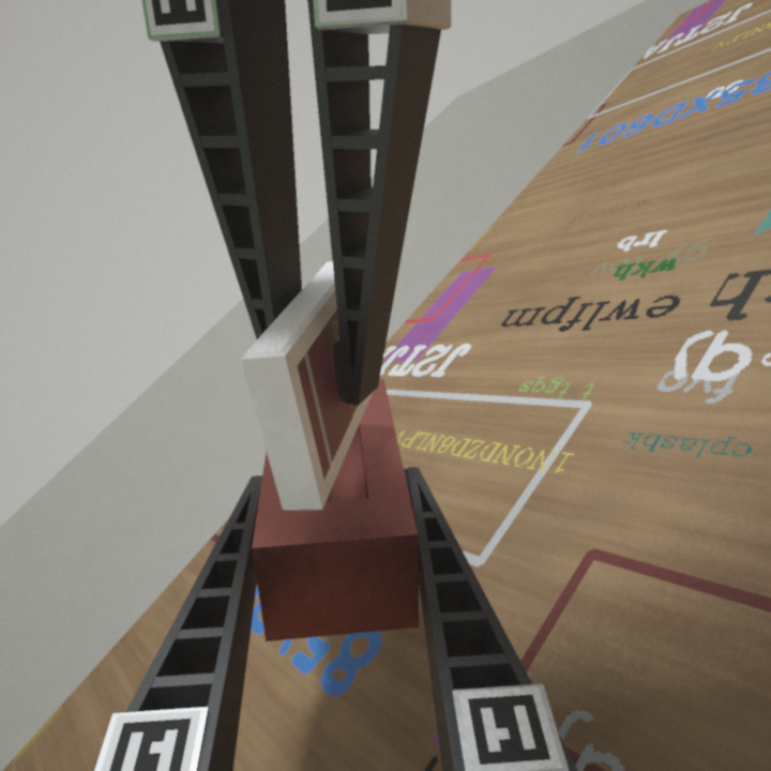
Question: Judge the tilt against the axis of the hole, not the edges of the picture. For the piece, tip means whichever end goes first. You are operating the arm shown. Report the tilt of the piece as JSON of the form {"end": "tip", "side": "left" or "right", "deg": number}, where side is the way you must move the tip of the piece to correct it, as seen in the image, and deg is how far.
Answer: {"end": "tip", "side": "left", "deg": 7}
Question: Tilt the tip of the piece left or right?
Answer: Left
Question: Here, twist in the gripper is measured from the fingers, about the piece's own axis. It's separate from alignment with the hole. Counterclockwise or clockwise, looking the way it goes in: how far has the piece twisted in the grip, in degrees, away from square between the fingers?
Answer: counterclockwise, 14 degrees
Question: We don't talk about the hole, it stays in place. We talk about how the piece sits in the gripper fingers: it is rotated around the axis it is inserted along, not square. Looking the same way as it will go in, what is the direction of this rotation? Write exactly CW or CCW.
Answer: CCW
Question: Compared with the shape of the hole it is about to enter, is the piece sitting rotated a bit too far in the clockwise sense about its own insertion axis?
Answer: Yes
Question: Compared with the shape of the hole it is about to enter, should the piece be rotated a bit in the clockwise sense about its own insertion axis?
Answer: No
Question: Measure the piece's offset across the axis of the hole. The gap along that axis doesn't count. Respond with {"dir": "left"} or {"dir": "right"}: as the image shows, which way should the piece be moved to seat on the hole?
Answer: {"dir": "right"}
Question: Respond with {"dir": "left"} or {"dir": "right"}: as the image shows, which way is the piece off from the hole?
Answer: {"dir": "left"}
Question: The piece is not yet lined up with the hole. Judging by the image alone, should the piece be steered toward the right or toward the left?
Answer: Toward the right
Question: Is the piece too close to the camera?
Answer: Yes.
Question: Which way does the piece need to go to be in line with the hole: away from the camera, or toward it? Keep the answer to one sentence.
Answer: It needs to go away from the camera.
